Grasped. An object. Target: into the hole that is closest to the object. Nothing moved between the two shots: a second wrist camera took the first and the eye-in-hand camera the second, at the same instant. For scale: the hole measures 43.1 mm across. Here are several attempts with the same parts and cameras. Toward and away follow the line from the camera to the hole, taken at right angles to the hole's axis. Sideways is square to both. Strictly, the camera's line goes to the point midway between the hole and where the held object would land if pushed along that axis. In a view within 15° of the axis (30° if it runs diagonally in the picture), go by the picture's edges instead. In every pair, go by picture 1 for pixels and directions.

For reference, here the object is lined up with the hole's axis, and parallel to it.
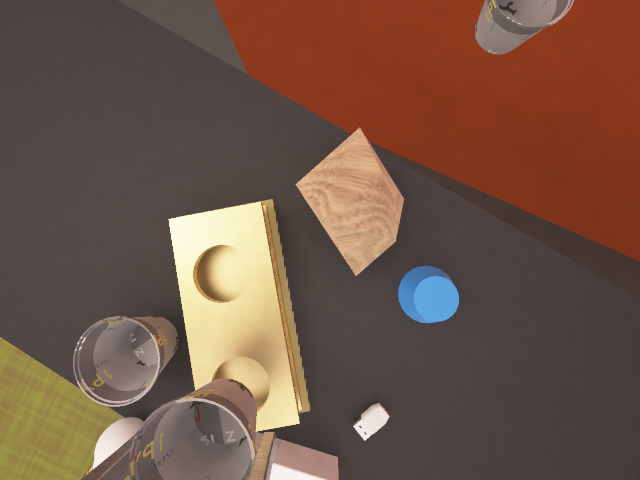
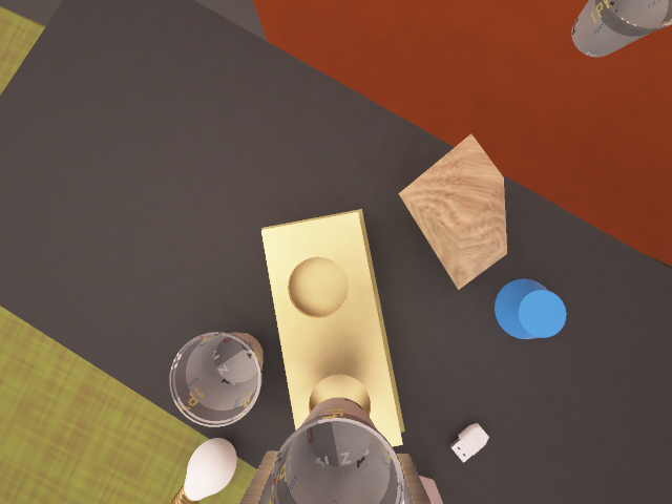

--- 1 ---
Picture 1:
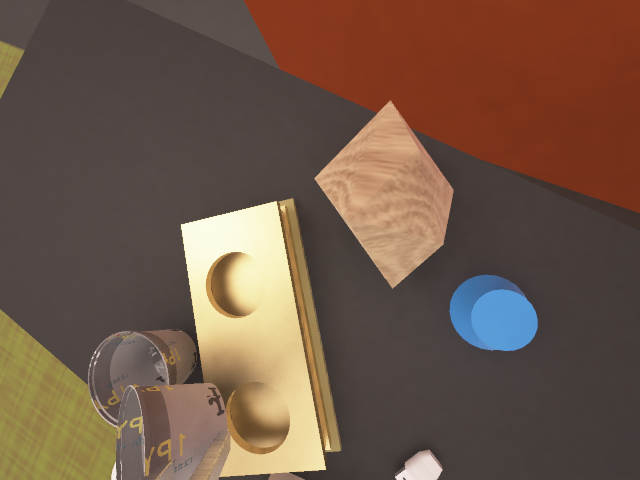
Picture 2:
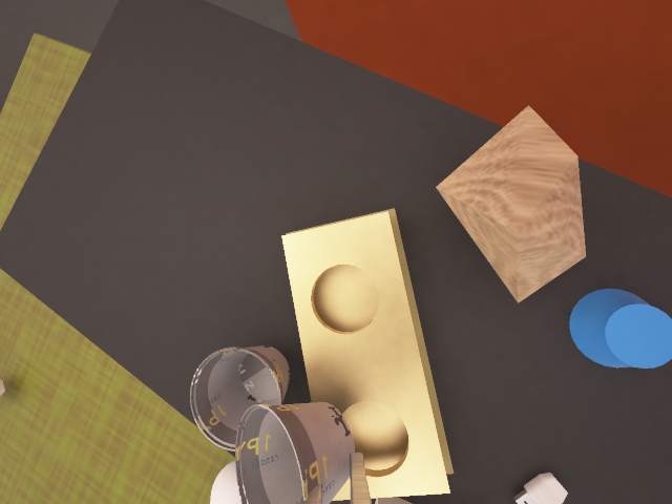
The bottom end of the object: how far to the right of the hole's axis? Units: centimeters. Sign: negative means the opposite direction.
-2.0
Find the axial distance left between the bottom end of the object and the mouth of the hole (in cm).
1.2

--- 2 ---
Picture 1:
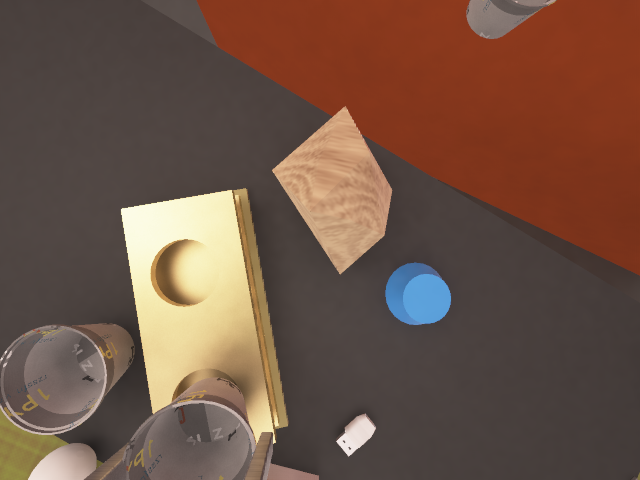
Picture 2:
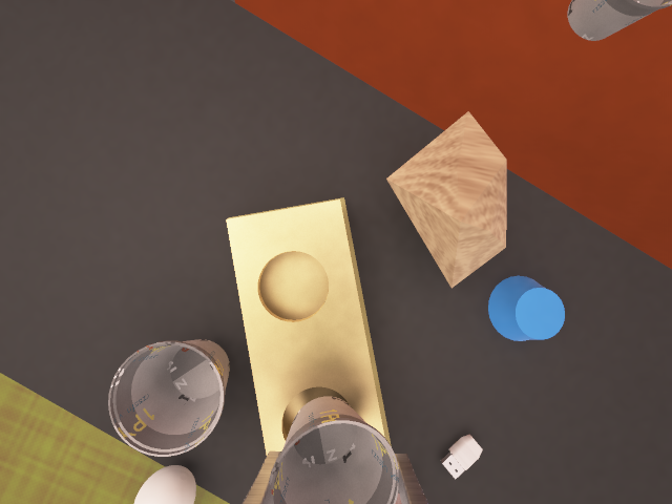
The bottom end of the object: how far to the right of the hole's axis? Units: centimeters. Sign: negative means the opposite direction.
0.5
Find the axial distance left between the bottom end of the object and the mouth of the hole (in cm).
0.3
